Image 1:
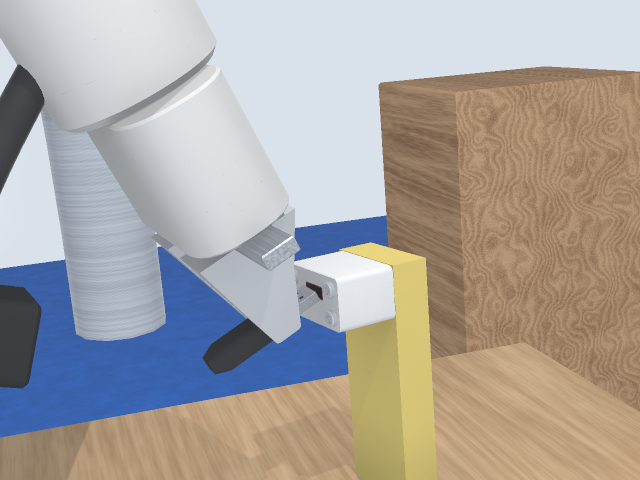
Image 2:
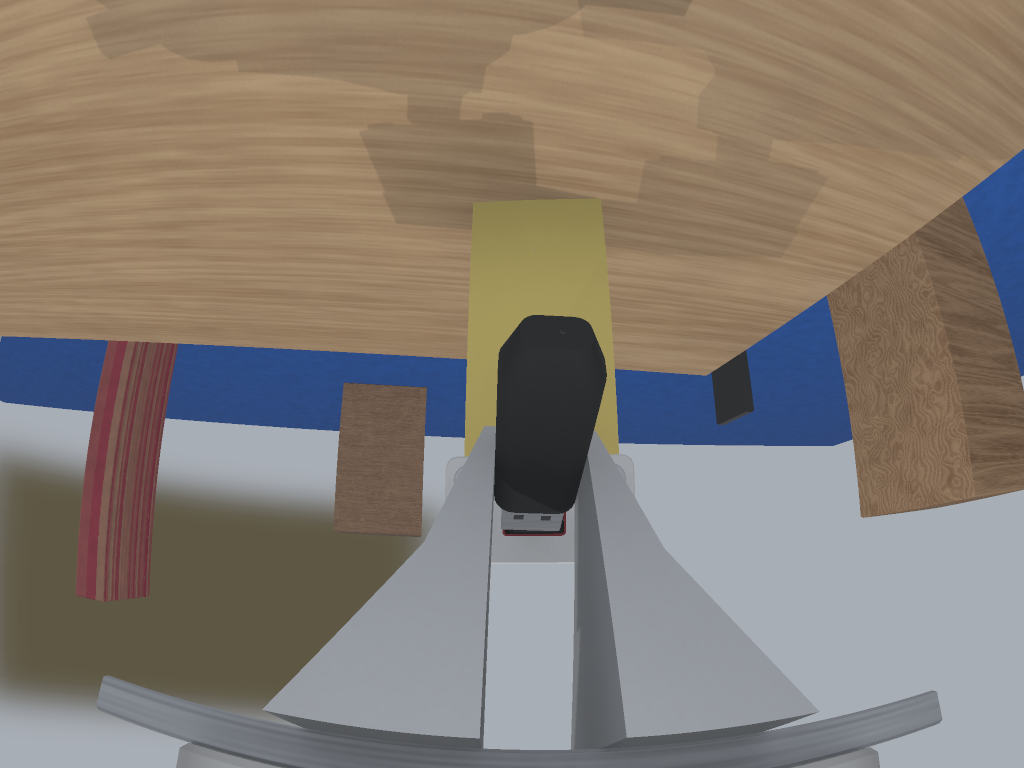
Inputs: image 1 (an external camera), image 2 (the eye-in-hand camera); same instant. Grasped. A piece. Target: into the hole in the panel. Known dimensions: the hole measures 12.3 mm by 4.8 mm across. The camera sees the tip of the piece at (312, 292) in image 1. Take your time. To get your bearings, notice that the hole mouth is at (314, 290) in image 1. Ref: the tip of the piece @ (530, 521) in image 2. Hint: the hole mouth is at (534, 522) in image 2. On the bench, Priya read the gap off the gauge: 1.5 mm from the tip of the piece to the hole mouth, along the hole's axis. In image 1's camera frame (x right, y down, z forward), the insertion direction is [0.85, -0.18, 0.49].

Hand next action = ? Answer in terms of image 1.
Tilt the piece's tail end 21° up in the image and 14° closer to the camera, pivoting on its tip. Shift the piece 1 mm farther from the camera. Then push it straight in.

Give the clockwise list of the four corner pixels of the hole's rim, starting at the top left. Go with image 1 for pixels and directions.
(306, 282), (321, 288), (322, 299), (307, 293)

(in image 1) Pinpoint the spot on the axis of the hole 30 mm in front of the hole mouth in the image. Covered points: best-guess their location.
(249, 306)

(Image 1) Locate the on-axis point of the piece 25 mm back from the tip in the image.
(263, 327)

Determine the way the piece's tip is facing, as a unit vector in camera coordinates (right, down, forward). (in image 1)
[0.79, -0.55, 0.26]

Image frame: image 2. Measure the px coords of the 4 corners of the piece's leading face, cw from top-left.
(501, 510), (559, 512), (559, 531), (500, 529)

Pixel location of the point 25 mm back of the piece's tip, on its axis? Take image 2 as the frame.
(540, 451)

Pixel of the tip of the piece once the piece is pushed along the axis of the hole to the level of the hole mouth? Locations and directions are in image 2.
(530, 521)

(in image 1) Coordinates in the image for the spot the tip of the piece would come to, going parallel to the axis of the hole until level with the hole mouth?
(315, 291)
